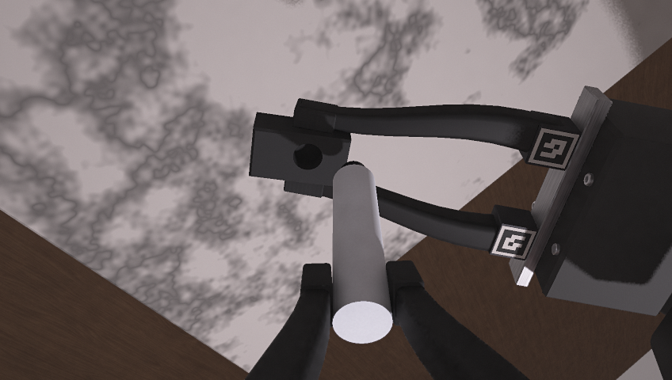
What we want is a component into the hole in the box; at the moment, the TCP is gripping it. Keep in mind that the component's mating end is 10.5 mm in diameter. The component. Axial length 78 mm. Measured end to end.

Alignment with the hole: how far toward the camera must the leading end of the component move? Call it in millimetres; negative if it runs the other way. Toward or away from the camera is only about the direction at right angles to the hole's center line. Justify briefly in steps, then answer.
Leading end at [353, 171], hole at [307, 156]
Gap along the axis ≈ 10.7 mm
Pushed straight in, it lands at [351, 159]
Its miss has a component of 4.6 px away from the camera
Scale that way ≈ 2.17 px/mm
Offset = 4.6 / 2.17 = 2.1 mm
Final answer: 2.1

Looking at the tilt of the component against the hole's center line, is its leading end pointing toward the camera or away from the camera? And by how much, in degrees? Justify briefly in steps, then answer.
If it were straight, the component would be seen about 30° from end-on
It's seen about 31° from end-on
Its back end leans 31 - 30 = 1° away from the camera, so its leading end points toward the camera
Final answer: toward, 1°

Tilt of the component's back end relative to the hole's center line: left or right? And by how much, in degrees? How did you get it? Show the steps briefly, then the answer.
Leading end at [353, 171]
50 mm back along its center line: [358, 254]
If it were straight, that would be at [363, 251]
The difference has a component of 5.5 px left
At about 3.22 px/mm, that's 5.5 / 3.22 = 1.7 mm
Its back end leans asin(1.7 / 50) = 2° that way, so its leading end points right
Final answer: left, 2°

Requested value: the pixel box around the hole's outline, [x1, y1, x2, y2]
[293, 143, 322, 169]

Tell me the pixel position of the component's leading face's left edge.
[340, 172]

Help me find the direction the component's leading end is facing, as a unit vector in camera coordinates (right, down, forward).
[0.00, -0.54, 0.84]
